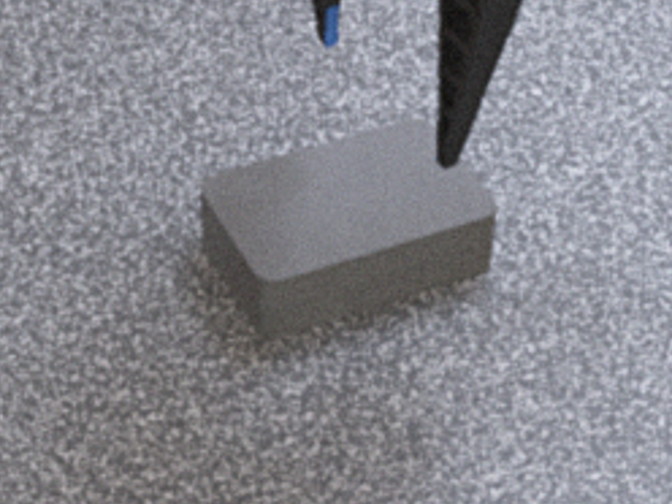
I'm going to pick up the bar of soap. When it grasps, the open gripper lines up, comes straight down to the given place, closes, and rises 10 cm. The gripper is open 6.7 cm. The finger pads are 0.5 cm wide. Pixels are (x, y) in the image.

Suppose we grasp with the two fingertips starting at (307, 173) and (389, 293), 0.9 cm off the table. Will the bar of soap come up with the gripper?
Yes
